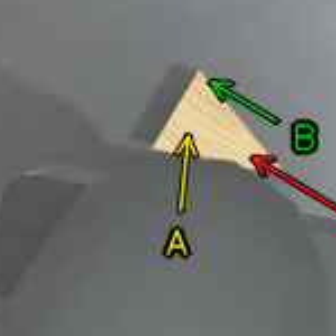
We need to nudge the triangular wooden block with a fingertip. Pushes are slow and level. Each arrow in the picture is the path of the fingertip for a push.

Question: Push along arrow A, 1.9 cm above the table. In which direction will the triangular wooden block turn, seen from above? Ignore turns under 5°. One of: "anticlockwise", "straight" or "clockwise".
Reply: clockwise
